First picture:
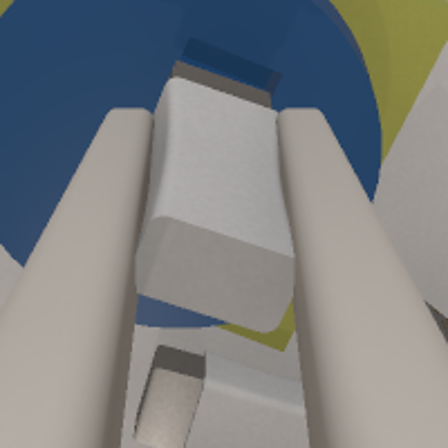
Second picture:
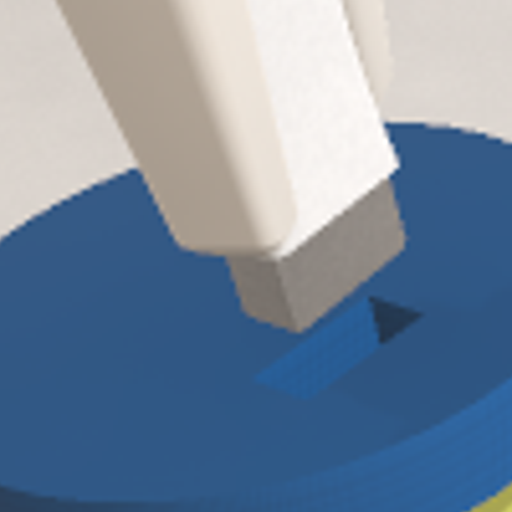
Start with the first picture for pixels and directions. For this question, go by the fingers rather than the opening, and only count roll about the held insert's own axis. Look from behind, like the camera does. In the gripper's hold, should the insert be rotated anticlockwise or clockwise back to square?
It should be rotated anticlockwise by 20.9 degrees.
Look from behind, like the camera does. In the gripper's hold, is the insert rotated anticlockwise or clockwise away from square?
It's rotated clockwise by 20.9 degrees.
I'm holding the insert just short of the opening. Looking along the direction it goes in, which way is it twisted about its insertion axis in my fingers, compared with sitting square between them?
Clockwise
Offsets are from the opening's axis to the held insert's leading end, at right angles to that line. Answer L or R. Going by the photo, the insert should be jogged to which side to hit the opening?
R
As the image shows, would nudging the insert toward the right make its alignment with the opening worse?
No
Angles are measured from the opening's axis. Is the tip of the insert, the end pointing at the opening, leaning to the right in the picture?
No
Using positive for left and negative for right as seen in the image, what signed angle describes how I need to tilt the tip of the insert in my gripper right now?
-3.4°
